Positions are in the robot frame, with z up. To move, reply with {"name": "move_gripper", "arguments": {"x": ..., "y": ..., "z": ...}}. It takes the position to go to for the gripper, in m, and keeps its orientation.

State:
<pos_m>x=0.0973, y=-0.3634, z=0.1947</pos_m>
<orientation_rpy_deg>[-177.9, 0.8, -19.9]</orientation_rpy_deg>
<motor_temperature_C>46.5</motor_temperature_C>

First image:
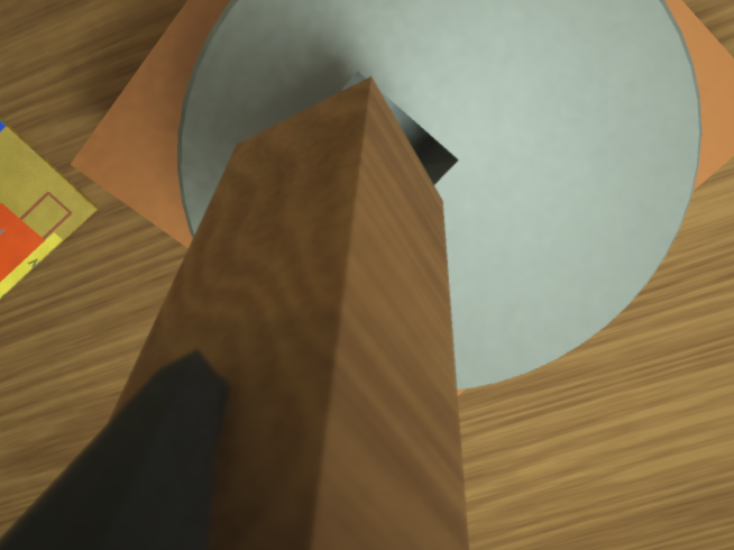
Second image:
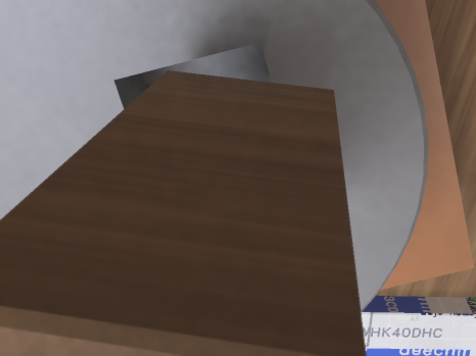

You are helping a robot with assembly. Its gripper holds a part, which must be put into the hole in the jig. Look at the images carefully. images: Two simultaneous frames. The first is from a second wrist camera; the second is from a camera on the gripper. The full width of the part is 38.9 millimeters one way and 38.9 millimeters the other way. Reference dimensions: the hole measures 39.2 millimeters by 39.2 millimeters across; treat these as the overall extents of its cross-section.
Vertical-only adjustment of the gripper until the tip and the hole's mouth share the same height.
{"name": "move_gripper", "arguments": {"x": 0.0973, "y": -0.3634, "z": 0.1736}}
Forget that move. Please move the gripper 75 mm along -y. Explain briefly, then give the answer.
Now at x=0.0973, y=-0.3634, z=0.1947
Move by x=0.0000, y=-0.0750, z=0.0000
x: 0.0973 + 0.0000 = 0.0973
y: -0.3634 - 0.0750 = -0.4384
z: 0.1947 + 0.0000 = 0.1947
=> {"name": "move_gripper", "arguments": {"x": 0.0973, "y": -0.4384, "z": 0.1947}}
